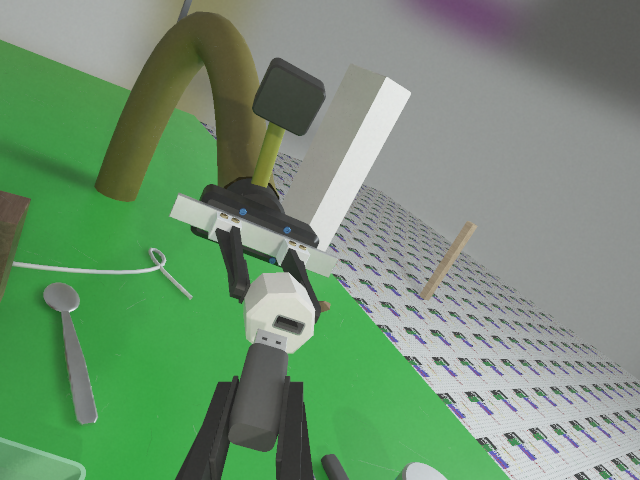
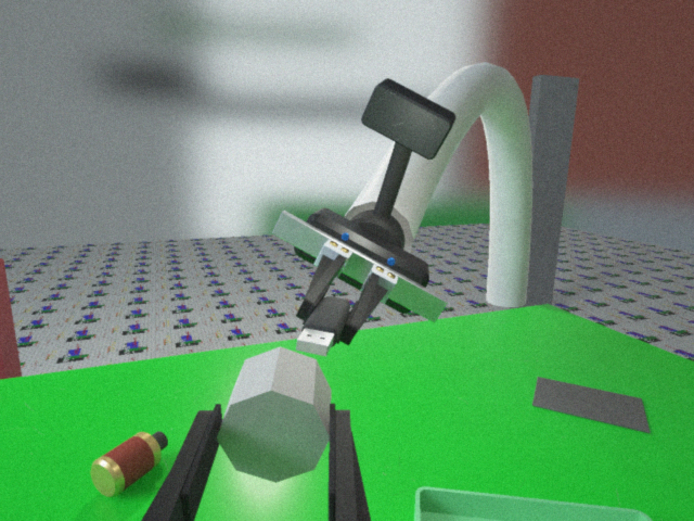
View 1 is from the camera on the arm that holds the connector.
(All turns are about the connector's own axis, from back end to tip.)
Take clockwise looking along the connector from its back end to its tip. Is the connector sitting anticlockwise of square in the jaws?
No

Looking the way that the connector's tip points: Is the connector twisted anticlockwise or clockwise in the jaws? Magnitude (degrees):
Clockwise, 19 deg

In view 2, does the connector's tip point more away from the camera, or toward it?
Toward
